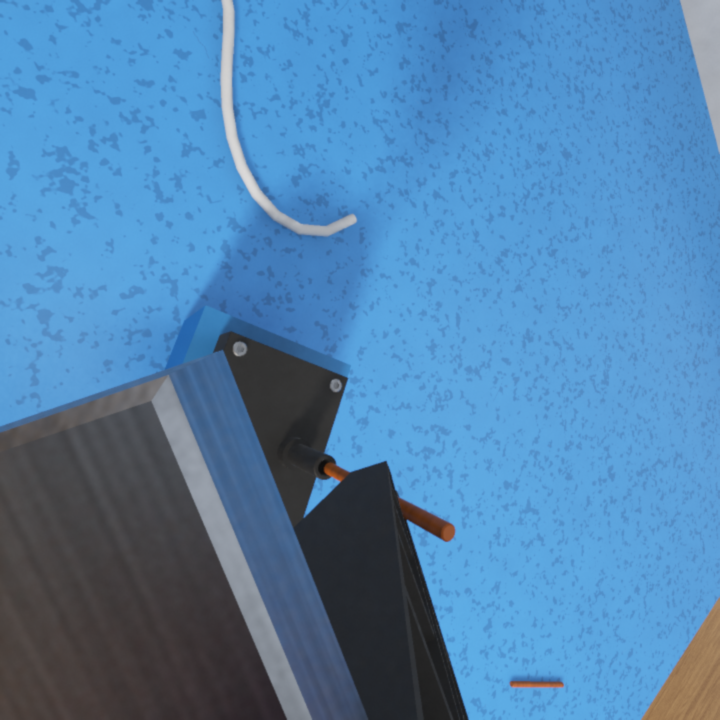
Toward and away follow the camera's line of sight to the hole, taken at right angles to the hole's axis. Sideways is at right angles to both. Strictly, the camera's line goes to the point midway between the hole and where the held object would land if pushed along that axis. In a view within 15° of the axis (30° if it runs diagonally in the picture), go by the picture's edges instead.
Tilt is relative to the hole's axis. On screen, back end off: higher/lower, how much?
Lower, 2°

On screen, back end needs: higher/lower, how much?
Higher, 2°

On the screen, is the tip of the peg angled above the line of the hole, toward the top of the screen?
Yes
